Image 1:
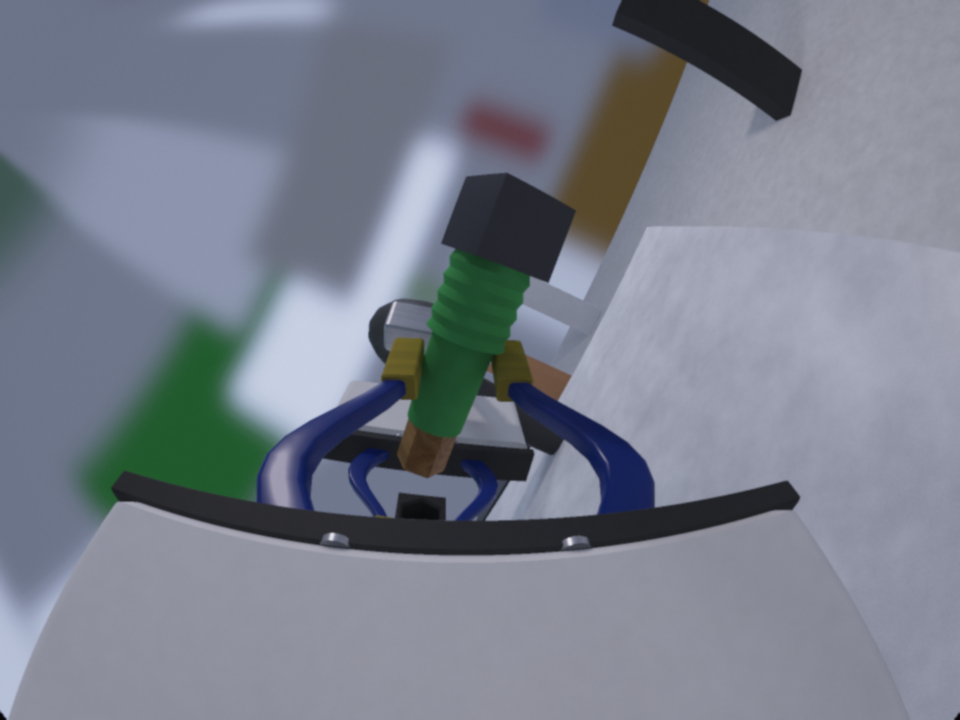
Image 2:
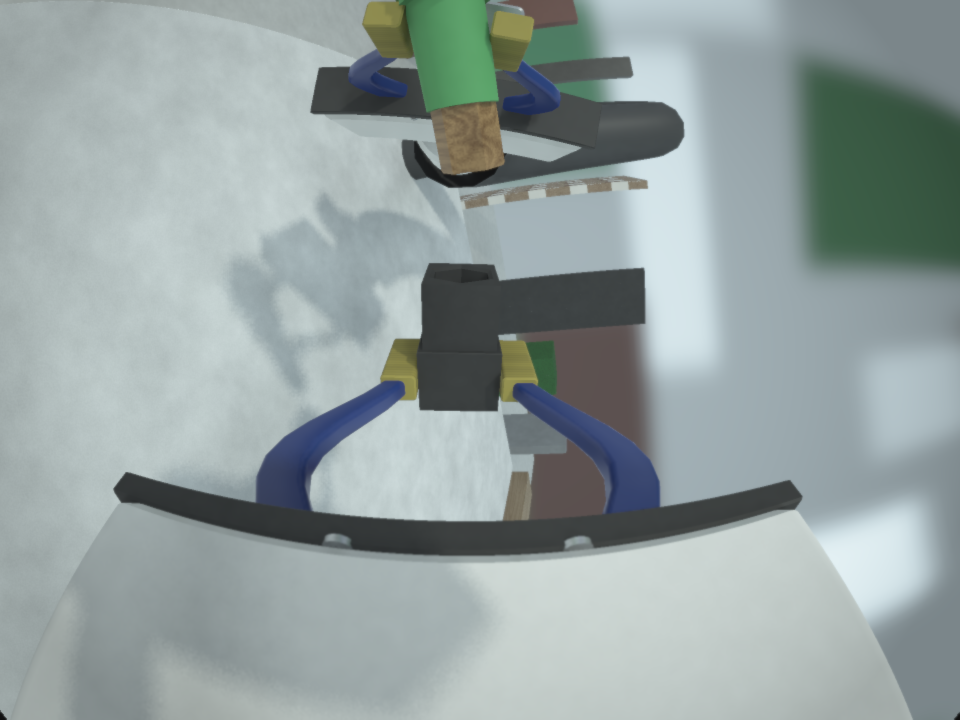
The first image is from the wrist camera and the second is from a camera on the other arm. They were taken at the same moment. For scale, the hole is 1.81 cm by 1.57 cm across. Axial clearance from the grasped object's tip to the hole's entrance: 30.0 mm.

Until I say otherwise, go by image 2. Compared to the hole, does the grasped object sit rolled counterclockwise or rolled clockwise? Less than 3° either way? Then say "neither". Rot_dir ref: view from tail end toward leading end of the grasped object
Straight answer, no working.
Counterclockwise
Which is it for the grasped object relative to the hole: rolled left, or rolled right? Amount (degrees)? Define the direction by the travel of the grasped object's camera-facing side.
22° right
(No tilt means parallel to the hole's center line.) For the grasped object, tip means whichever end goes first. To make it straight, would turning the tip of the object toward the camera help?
Yes
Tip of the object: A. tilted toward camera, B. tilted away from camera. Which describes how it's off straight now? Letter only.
B
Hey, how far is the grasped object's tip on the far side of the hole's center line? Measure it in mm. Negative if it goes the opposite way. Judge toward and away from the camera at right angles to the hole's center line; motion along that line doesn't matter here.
2.3
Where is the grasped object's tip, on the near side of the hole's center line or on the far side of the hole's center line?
Far side
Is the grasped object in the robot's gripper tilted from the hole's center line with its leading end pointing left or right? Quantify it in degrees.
11° right
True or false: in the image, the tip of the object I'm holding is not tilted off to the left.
True
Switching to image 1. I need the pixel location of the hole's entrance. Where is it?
(420, 514)
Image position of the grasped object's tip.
(419, 463)
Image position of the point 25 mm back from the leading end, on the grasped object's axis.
(440, 403)
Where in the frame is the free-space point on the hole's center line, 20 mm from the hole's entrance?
(424, 480)
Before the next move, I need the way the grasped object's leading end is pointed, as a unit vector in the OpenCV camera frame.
[-0.34, 0.91, 0.23]
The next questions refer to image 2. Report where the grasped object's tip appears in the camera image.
(473, 168)
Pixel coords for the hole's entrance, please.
(461, 273)
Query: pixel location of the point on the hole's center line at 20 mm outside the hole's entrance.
(463, 203)
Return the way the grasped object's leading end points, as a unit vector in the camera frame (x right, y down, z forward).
[0.15, 0.81, 0.57]
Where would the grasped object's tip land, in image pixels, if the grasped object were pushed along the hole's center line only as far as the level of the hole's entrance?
(469, 271)
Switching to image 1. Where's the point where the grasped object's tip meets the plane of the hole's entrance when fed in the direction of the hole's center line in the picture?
(414, 518)
